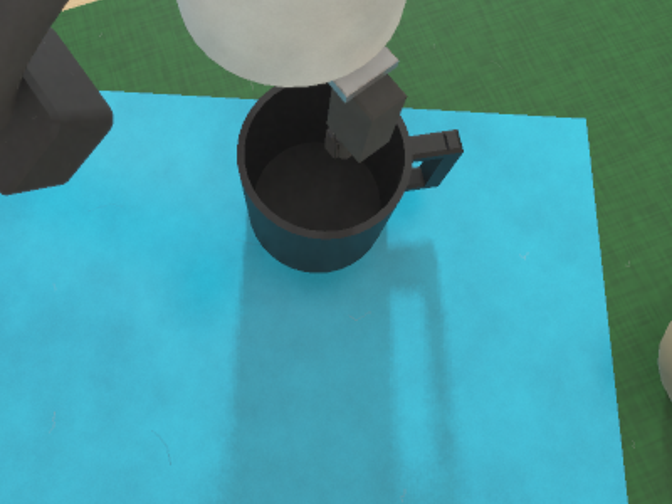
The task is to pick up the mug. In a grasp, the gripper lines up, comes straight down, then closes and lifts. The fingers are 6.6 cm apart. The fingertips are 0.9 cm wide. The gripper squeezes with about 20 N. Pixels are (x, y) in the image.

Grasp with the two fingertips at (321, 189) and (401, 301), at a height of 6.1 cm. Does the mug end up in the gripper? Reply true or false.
true
